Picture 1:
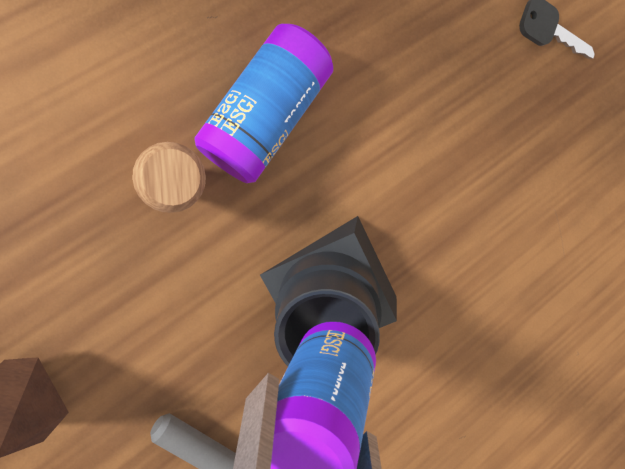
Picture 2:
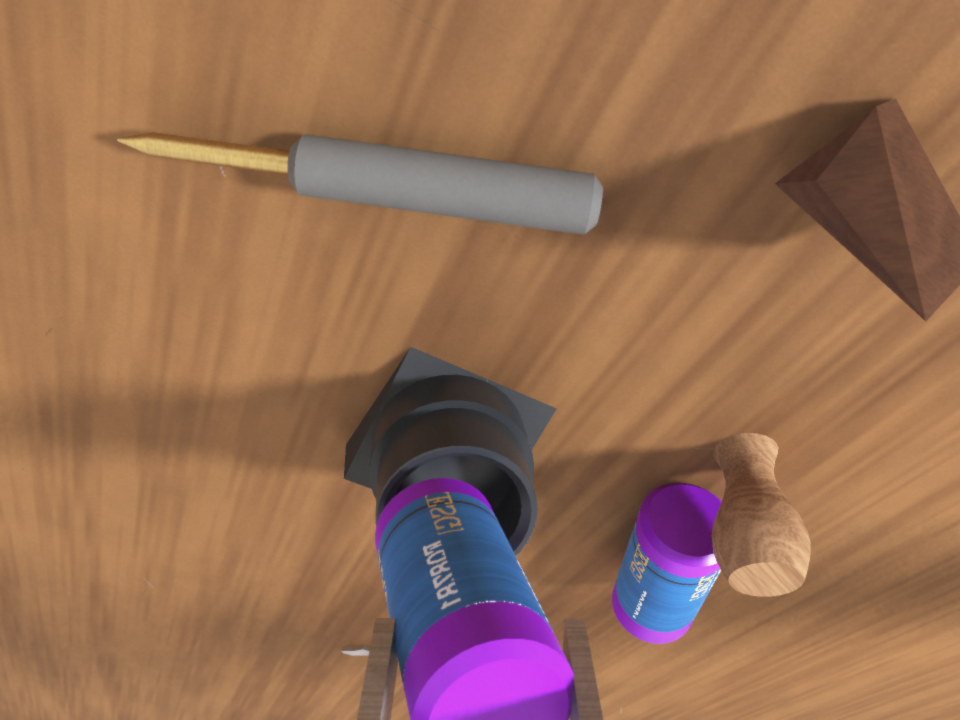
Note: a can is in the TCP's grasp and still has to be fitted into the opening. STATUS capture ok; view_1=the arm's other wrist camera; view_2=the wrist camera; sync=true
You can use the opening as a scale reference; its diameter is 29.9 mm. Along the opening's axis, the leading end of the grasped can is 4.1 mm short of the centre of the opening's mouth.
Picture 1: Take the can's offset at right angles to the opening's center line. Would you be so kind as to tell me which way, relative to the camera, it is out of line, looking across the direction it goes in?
Away from the camera

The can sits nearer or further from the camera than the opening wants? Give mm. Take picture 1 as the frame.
Further, 3.7 mm.

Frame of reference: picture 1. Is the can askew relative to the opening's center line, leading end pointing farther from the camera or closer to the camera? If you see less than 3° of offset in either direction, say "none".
none

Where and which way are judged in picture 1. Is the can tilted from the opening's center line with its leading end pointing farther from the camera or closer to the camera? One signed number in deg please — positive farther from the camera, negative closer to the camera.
1.5

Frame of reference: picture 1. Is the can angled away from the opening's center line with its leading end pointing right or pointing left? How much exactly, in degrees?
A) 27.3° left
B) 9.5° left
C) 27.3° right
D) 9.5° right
D

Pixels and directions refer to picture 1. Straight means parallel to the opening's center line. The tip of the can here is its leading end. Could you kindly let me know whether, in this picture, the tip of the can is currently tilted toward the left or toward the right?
The tip is tilted toward the right.

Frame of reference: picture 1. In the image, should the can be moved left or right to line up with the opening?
Left

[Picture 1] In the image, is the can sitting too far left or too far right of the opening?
Right
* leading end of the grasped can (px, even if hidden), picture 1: [337, 354]
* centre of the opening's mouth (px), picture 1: [326, 338]
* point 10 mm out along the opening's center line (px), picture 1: [325, 353]
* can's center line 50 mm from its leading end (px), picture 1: [303, 457]
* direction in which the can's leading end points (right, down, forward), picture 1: [0.22, -0.27, 0.94]
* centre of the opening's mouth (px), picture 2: [457, 517]
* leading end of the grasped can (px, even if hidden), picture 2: [433, 527]
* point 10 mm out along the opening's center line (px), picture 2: [460, 545]
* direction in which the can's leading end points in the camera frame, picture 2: [-0.24, -0.33, 0.91]
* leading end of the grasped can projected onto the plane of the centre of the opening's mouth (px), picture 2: [433, 516]
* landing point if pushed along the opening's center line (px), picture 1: [337, 348]

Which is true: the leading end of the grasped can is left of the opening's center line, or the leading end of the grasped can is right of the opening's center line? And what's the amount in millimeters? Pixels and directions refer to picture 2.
left, 5.4 mm

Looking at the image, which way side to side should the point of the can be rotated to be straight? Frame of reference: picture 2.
Right

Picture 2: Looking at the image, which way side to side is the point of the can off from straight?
Left
